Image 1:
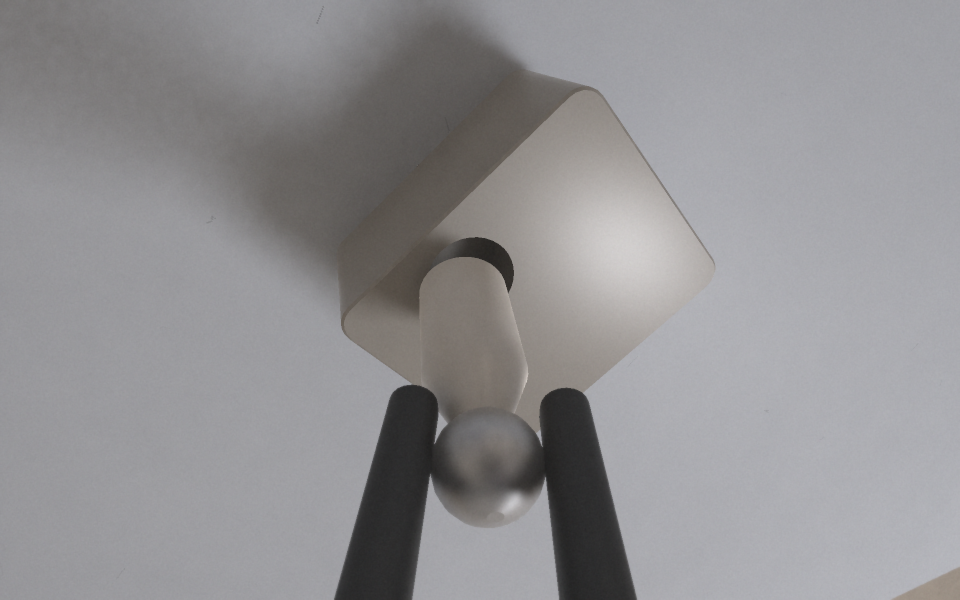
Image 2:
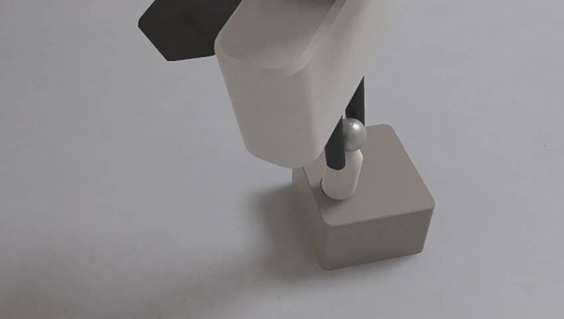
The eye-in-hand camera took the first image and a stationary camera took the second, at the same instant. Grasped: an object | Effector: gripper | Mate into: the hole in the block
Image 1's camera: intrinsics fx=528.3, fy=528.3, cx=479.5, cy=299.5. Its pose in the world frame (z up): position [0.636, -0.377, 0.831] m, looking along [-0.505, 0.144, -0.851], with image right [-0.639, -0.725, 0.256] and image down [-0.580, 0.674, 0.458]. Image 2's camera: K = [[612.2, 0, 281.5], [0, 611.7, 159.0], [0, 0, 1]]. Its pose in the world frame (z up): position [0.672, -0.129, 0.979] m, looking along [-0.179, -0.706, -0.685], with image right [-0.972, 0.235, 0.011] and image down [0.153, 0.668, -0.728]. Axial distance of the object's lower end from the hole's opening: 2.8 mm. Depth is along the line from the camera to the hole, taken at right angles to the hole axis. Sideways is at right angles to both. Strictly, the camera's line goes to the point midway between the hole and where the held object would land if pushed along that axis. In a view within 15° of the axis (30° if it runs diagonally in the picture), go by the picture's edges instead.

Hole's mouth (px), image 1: (471, 279)
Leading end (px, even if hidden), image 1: (462, 293)
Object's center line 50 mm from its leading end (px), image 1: (490, 483)
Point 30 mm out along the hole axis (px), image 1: (511, 350)
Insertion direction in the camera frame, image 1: [-0.26, -0.46, 0.85]
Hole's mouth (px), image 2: (337, 185)
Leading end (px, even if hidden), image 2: (338, 185)
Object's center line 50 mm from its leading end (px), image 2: (350, 131)
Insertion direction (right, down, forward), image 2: [-0.01, 0.73, 0.69]
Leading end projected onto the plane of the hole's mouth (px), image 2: (338, 189)
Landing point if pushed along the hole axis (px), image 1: (460, 288)

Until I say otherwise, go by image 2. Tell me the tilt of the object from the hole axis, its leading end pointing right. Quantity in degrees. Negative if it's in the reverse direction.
-3

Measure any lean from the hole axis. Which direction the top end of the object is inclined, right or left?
It is inclined to the right.

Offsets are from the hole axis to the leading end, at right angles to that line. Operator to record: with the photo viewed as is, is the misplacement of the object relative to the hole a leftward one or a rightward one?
Rightward

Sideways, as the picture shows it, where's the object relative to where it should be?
Too far right

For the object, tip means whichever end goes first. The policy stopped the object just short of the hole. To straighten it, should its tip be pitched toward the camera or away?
Its tip should be pitched toward the camera.

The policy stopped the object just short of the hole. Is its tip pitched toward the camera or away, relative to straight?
Its tip is pitched away from the camera.

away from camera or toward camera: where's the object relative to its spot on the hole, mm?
toward camera, 3 mm

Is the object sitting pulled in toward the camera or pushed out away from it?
Pulled in toward the camera, 3 mm.

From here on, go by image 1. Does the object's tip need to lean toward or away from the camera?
It needs to lean away from the camera.
